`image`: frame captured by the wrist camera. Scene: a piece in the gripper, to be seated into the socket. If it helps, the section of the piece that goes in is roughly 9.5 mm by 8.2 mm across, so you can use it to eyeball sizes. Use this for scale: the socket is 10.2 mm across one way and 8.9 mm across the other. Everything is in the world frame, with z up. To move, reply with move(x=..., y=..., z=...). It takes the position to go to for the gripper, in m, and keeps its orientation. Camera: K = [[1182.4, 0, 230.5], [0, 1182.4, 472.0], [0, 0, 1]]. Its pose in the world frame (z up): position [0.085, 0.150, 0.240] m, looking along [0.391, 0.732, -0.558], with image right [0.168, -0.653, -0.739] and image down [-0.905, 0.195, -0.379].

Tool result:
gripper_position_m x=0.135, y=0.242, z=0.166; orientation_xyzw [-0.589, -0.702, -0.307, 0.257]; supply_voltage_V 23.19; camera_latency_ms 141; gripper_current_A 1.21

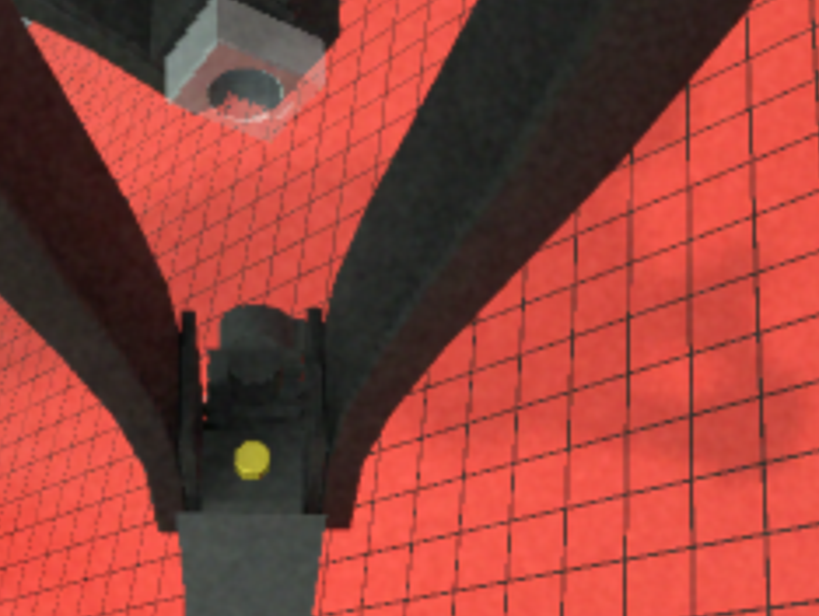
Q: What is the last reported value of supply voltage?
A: 23.19 V
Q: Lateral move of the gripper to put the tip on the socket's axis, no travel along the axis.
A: move(x=0.135, y=0.243, z=0.167)
